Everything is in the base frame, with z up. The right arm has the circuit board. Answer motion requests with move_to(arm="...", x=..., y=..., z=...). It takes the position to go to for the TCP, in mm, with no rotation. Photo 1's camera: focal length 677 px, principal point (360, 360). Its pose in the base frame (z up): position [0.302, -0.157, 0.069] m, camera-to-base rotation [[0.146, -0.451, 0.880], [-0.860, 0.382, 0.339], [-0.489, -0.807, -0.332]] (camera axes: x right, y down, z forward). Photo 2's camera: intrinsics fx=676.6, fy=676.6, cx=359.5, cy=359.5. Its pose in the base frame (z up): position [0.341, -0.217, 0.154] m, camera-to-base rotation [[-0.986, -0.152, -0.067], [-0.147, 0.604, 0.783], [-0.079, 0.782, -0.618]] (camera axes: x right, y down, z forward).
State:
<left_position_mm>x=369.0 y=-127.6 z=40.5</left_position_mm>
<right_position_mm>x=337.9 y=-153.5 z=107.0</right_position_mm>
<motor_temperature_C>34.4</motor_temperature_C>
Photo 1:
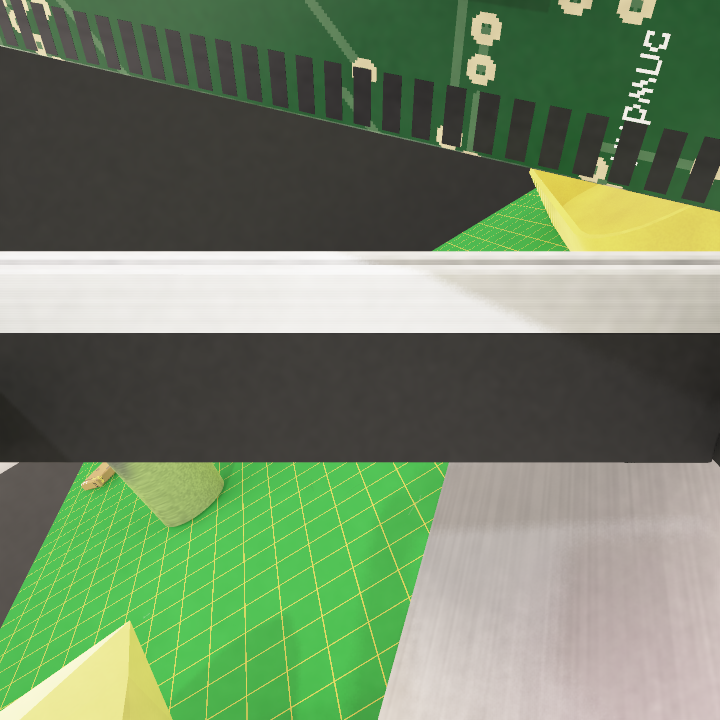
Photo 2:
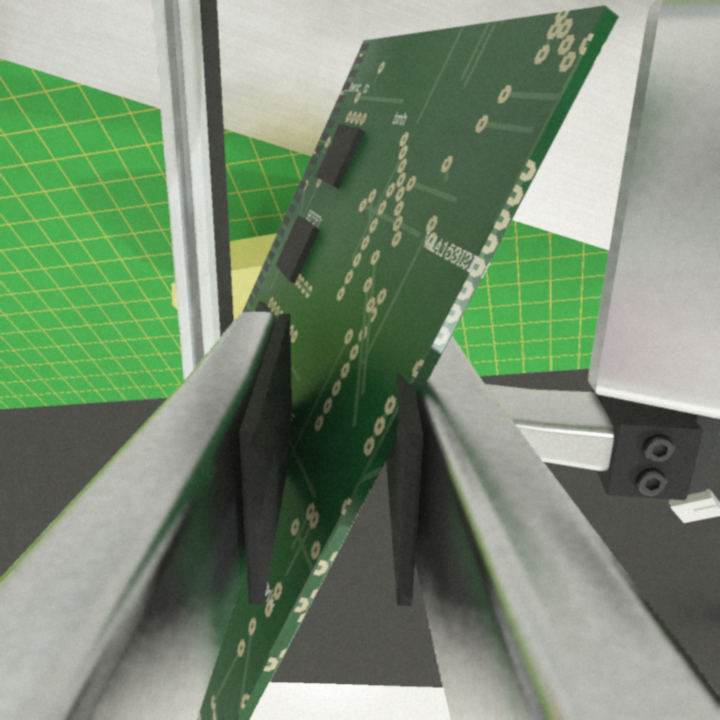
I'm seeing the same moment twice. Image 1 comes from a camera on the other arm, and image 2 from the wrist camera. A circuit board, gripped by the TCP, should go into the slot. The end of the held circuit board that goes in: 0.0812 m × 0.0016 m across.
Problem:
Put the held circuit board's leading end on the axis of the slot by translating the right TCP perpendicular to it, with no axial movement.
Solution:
move_to(arm="right", x=355.5, y=-163.3, z=101.4)
